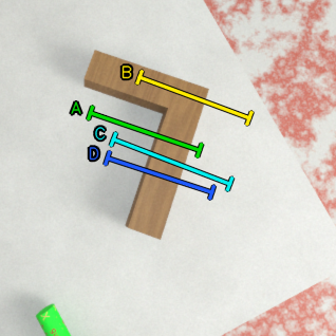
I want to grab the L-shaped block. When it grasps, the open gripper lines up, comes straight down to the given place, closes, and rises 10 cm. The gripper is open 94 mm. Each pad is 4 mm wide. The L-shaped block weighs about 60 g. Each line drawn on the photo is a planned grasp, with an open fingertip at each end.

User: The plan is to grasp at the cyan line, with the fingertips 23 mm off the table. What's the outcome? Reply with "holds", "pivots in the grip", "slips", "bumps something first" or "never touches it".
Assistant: never touches it
